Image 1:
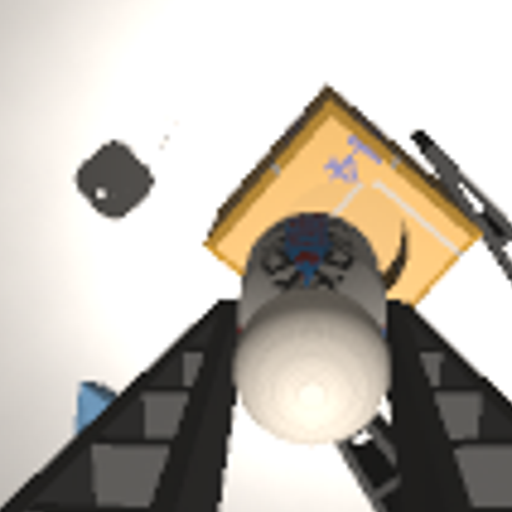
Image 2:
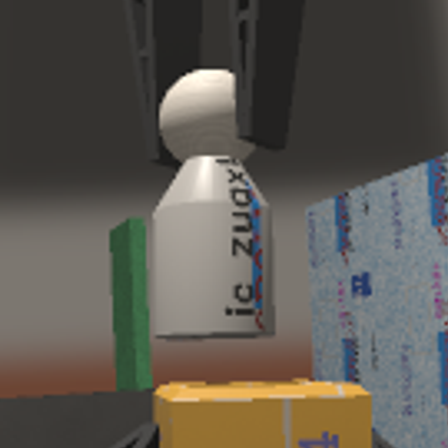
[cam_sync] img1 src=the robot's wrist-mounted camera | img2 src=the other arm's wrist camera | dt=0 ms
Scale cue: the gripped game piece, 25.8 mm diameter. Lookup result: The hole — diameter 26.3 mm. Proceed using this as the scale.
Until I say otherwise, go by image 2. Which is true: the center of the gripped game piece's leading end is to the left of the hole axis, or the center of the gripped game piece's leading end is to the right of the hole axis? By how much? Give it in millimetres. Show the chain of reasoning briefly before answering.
Leading end at (215, 337), hole at (248, 384)
Gap along the axis ≈ 10.2 mm
Pushed straight in, it lands at (216, 385)
Its miss has a component of 32.3 px left
Scale that way ≈ 4.69 px/mm
Offset = 32.3 / 4.69 = 6.9 mm
Answer: 6.9 mm left
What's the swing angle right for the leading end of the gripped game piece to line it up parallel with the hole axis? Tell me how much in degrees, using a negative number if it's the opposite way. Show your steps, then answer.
Leading end at (215, 337)
50 mm back along its center line: (211, 113)
If it were straight, that would be at (211, 113)
The difference has a component of 0.0 px right
At about 4.51 px/mm, that's 0.0 / 4.51 = 0.0 mm
Its back end leans asin(0.0 / 50) = 0° that way
Answer: 0
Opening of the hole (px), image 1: (342, 246)
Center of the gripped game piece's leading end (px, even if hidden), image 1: (312, 278)
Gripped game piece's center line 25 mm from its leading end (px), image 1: (312, 318)
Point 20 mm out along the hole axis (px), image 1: (345, 273)
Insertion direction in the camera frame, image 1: [0.03, -0.24, 0.97]
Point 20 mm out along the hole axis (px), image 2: (246, 290)
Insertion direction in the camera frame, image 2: [0.02, 1.00, 0.03]
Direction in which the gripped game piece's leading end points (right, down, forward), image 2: [0.02, 1.00, 0.03]
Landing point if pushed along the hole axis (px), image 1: (312, 264)
